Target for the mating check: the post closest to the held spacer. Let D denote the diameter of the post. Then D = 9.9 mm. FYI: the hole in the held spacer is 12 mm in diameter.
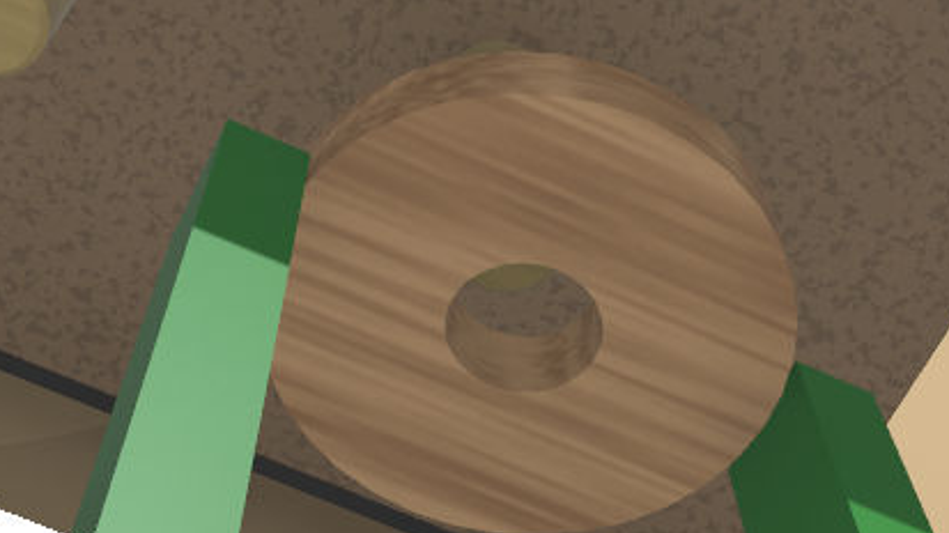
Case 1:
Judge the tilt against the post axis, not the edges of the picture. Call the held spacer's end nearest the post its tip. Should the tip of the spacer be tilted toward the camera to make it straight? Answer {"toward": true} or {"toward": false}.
{"toward": false}

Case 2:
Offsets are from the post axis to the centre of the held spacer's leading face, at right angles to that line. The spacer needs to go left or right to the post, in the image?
Left

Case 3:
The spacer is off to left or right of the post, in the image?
Right

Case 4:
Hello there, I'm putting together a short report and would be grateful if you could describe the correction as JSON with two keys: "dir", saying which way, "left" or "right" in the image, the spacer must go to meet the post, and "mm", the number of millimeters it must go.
{"dir": "left", "mm": 1.2}

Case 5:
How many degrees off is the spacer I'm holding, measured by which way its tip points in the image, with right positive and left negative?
3°

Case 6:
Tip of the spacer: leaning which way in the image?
Right
